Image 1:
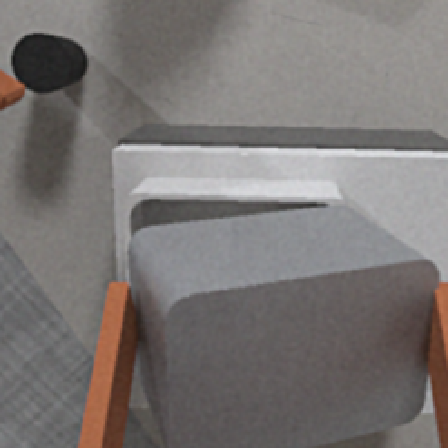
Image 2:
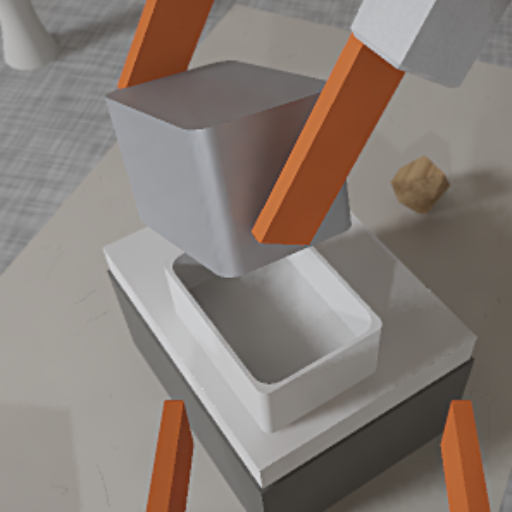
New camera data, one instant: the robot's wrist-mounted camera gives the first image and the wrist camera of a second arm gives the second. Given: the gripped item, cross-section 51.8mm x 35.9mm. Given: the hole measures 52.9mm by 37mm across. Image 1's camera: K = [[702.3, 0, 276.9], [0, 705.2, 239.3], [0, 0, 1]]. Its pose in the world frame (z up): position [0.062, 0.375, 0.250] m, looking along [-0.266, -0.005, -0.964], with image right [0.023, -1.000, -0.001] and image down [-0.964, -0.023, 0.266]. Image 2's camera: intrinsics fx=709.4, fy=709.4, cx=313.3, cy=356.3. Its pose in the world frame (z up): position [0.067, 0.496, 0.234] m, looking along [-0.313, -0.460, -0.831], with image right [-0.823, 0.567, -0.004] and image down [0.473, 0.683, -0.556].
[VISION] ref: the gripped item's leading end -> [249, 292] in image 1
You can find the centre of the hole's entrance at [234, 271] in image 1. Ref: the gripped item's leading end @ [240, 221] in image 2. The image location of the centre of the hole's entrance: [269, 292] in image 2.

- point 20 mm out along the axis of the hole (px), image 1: [229, 298]
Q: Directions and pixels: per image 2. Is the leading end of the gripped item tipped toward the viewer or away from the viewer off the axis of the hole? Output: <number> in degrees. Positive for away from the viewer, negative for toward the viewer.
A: -22
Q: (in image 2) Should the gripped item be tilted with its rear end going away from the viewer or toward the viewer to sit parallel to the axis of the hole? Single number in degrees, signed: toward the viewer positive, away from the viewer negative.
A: 22
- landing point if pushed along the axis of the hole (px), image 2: [248, 287]
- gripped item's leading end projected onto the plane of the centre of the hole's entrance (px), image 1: [253, 257]
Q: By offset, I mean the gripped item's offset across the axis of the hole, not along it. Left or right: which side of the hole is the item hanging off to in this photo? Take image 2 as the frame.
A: left
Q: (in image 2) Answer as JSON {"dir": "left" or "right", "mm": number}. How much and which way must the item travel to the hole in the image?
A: {"dir": "right", "mm": 6}
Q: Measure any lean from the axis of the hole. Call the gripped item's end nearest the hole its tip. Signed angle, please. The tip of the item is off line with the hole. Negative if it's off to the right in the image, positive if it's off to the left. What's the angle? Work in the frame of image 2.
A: -5°
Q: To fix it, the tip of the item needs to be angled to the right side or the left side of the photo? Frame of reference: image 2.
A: It needs to be angled to the left side.
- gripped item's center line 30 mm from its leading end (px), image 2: [215, 99]
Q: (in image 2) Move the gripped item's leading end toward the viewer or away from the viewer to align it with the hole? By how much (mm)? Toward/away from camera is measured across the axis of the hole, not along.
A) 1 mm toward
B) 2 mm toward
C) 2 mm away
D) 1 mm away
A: B
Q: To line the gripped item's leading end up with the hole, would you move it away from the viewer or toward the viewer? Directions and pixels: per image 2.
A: toward
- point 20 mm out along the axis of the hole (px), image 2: [264, 242]
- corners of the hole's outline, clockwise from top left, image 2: [165, 261], [273, 209], [379, 324], [263, 391]
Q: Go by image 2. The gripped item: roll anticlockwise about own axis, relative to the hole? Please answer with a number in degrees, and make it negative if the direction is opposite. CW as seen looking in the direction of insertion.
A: 1
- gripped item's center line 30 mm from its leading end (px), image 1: [304, 361]
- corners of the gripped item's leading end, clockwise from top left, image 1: [125, 229], [359, 202], [350, 343], [135, 385]
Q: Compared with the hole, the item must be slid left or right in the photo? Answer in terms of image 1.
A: Left
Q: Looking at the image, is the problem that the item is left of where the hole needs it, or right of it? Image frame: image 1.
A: It's right of it.
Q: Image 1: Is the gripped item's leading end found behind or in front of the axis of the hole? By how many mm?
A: in front, 4 mm
